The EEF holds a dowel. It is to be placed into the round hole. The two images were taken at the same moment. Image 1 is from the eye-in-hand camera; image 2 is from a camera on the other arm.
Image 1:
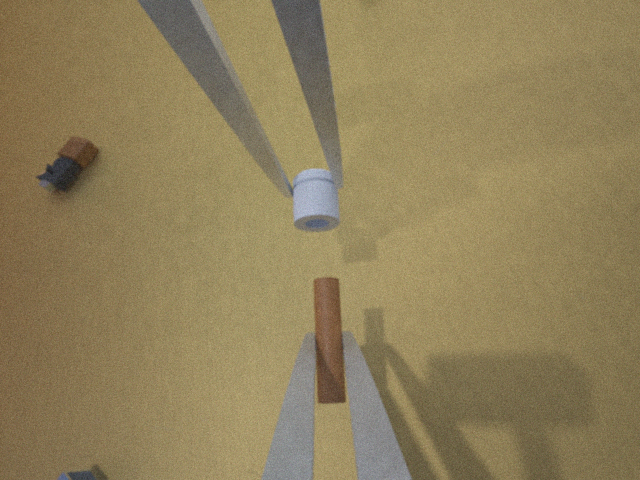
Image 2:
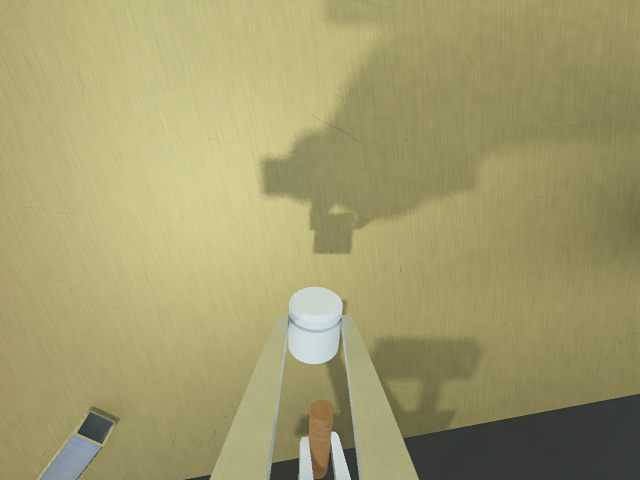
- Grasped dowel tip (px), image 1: (326, 280)
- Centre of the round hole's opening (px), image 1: (316, 223)
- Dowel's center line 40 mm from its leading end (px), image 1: (330, 384)
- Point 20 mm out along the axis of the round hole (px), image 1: (318, 265)
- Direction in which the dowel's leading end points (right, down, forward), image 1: [-0.04, -0.94, 0.34]
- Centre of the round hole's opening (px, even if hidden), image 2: (313, 344)
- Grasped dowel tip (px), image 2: (322, 409)
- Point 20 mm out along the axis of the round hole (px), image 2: (311, 376)
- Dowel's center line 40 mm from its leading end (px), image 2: (317, 461)
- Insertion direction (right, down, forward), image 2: [0.05, -0.87, -0.50]
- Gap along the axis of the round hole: 29.7 mm
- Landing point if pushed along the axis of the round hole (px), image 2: (326, 363)
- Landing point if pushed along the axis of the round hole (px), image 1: (323, 214)

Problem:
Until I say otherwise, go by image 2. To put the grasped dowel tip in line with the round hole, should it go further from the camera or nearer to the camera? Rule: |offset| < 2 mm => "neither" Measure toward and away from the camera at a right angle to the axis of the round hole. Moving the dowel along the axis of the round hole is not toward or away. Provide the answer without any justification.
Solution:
Further

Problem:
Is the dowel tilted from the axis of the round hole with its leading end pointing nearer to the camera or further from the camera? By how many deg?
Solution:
0°
